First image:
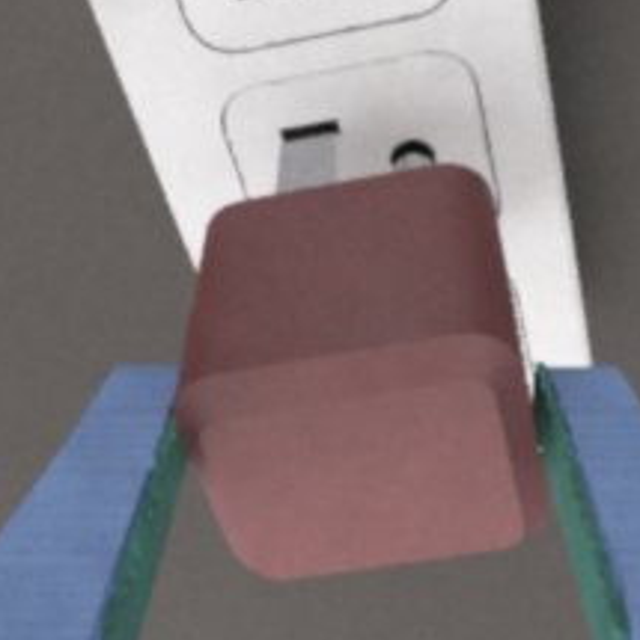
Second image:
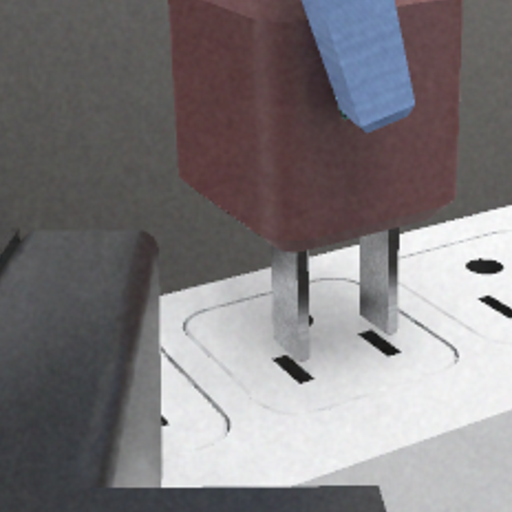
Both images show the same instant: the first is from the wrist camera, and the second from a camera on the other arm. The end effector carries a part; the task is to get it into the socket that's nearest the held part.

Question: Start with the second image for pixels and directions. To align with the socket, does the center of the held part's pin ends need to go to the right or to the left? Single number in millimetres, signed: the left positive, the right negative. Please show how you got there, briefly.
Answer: Leading end at (314, 322), socket at (316, 338)
Gap along the axis ≈ 2.5 mm
Pushed straight in, it lands at (314, 339)
Its miss has a component of 1.2 px to the left
Scale that way ≈ 7.77 px/mm
Offset = 1.2 / 7.77 = 0.2 mm
=> -0.2
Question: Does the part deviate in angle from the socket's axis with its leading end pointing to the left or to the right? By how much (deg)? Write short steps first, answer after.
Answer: Leading end at (314, 322)
30 mm back along its center line: (311, 97)
If it were straight, that would be at (311, 97)
The difference has a component of 0.3 px to the left
At about 8.45 px/mm, that's 0.3 / 8.45 = 0.0 mm
Its rear end leans asin(0.0 / 30) = 0° that way
=> 0 degrees
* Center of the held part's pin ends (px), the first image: (364, 178)
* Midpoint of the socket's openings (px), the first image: (364, 167)
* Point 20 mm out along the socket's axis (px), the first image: (365, 274)
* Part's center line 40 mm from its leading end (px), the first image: (367, 436)
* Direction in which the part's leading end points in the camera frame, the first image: [-0.01, -0.55, 0.83]
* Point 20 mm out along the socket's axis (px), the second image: (314, 194)
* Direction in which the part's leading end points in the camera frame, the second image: [0.04, 0.93, 0.37]
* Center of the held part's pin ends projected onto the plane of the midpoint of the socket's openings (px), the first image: (364, 166)
